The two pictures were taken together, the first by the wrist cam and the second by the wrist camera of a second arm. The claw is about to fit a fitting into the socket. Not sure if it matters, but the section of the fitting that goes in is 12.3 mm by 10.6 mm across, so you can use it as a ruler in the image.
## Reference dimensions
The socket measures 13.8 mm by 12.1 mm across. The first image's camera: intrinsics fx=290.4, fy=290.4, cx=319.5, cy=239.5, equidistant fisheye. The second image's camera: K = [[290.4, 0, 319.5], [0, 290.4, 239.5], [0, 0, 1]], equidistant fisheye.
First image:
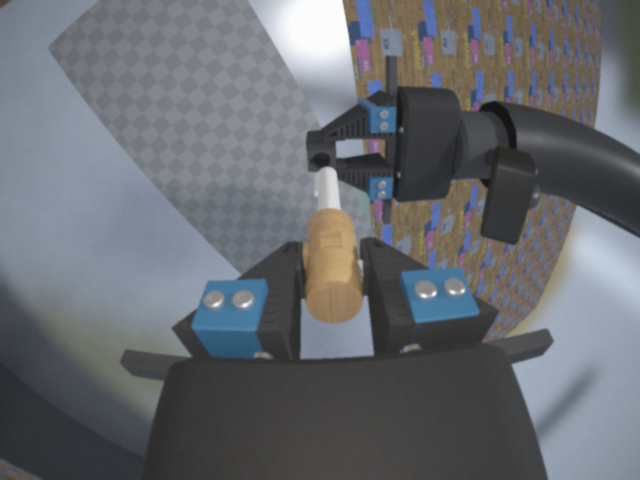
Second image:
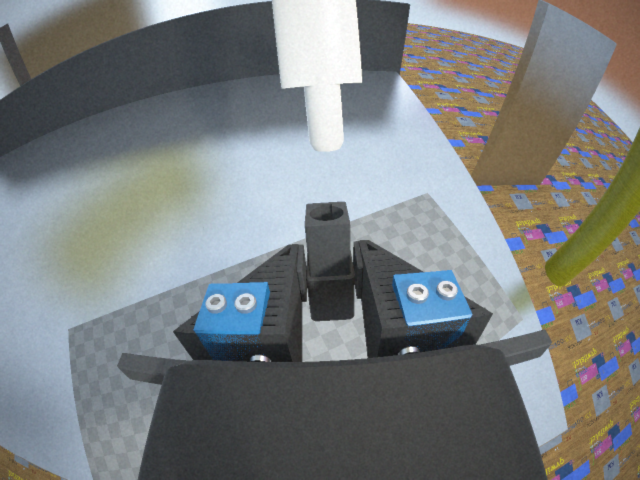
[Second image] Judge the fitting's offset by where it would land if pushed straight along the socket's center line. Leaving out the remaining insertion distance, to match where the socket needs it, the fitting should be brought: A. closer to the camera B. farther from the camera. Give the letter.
B
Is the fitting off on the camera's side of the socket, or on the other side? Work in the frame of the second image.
the camera's side
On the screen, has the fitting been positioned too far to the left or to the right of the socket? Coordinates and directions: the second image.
It has been positioned too far to the right.
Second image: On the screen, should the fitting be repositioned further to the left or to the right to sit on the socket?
It should be repositioned further to the left.
